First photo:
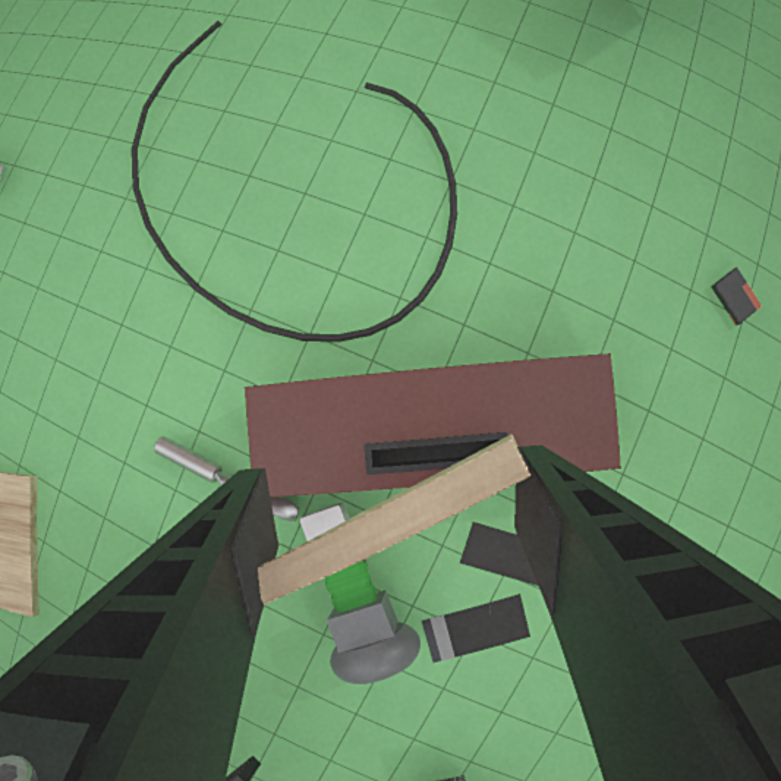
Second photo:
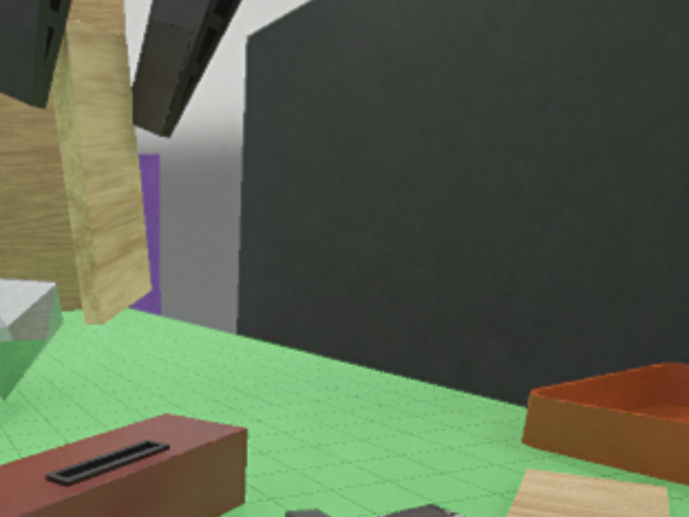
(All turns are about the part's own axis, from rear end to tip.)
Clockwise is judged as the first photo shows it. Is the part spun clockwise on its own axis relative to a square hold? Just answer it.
No
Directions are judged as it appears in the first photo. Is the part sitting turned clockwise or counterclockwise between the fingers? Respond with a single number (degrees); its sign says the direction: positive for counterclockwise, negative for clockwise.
23
